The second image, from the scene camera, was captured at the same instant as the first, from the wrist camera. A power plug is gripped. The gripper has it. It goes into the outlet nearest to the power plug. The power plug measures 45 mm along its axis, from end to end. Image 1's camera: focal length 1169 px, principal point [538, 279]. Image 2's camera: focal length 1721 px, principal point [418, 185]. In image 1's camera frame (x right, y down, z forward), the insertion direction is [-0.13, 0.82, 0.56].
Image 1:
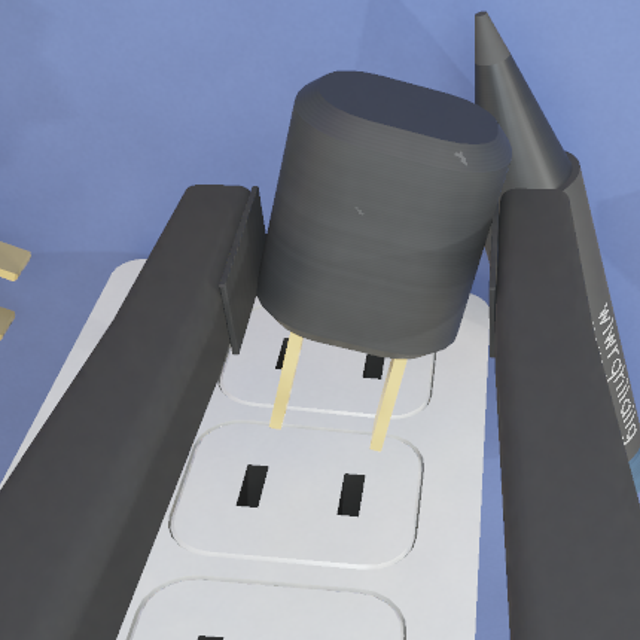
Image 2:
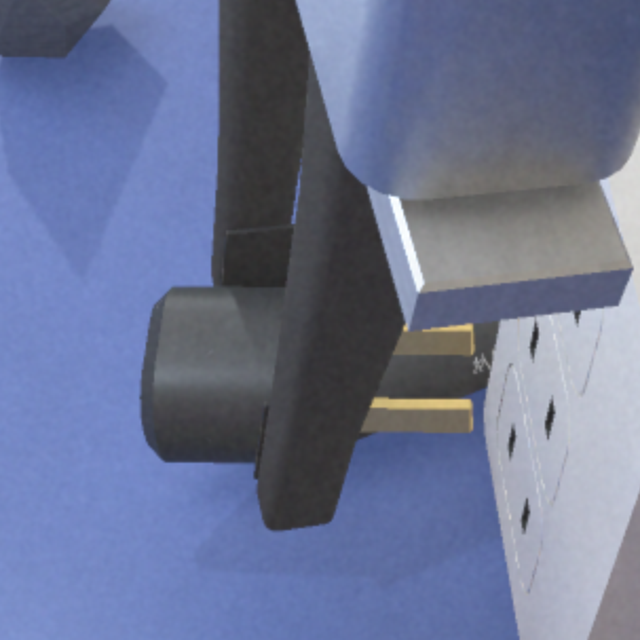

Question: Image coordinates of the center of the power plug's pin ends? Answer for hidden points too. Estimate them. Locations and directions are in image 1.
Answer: [328, 426]
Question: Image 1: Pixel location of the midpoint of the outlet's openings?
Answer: [302, 490]
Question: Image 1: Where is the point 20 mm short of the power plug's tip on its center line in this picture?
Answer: [362, 294]
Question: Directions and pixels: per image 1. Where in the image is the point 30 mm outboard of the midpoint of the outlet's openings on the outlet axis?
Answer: [307, 302]
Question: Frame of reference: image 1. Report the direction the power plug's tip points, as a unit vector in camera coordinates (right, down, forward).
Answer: [-0.28, 0.85, 0.45]
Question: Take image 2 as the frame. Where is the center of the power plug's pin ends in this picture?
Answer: [473, 377]
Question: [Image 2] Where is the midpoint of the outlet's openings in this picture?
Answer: [541, 378]
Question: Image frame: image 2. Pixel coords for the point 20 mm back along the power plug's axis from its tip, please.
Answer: [329, 375]
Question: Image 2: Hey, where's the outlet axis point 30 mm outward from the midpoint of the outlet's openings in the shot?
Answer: [324, 393]
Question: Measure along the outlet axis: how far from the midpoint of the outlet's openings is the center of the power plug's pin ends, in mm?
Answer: 9.0 mm
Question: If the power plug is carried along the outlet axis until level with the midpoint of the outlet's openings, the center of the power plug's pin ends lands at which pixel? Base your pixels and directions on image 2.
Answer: [536, 372]
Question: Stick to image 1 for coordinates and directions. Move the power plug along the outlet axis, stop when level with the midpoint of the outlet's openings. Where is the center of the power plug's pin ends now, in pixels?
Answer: [325, 478]
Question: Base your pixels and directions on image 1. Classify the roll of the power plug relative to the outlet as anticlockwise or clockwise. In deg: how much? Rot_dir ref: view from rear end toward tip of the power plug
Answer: 0°
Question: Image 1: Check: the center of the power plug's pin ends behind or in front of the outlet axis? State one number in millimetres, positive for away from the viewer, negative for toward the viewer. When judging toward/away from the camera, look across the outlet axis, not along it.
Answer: +2.2
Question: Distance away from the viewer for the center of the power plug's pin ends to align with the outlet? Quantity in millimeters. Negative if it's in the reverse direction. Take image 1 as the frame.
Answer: -2.2
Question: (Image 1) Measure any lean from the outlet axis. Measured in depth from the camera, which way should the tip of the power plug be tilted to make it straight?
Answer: Away from the camera
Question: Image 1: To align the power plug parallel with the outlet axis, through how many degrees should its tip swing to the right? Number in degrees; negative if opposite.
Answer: +10
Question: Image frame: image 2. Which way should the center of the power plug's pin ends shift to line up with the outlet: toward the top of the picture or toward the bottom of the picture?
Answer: down
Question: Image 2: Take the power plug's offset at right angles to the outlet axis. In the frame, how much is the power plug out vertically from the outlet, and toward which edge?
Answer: 0.9 mm, toward the top edge
